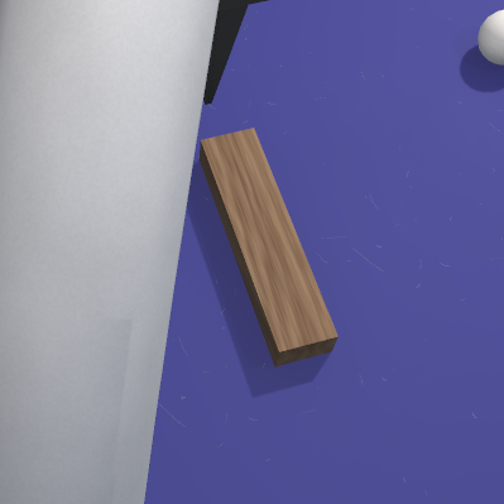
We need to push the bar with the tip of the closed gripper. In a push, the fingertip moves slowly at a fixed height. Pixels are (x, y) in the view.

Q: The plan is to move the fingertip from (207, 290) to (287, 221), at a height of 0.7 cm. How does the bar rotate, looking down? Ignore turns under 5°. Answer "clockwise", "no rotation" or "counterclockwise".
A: no rotation
